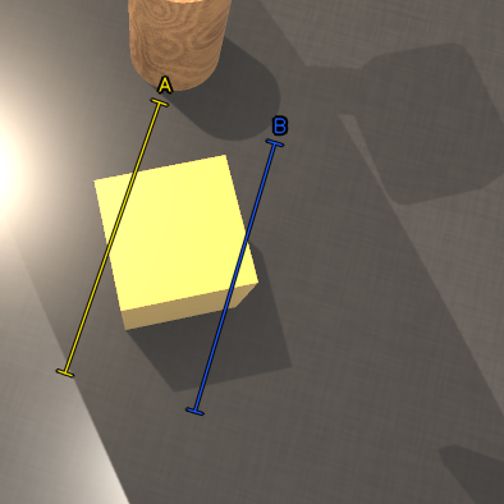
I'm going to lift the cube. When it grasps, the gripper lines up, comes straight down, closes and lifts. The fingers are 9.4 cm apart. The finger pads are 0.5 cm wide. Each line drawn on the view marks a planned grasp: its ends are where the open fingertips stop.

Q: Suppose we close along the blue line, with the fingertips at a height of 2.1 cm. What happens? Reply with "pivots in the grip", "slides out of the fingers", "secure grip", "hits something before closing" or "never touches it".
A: slides out of the fingers
